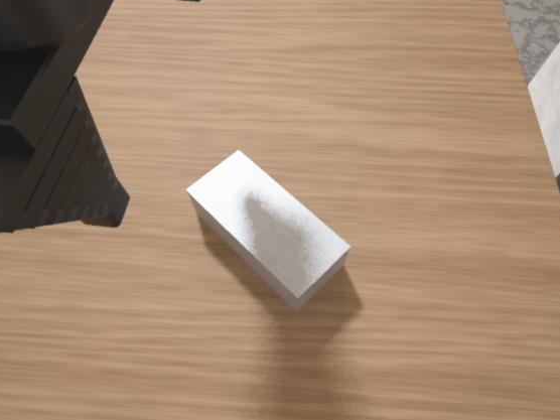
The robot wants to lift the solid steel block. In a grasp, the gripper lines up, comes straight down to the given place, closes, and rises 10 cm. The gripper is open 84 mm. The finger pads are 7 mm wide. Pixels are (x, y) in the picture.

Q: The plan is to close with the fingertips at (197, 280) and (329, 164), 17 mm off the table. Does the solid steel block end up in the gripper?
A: Yes
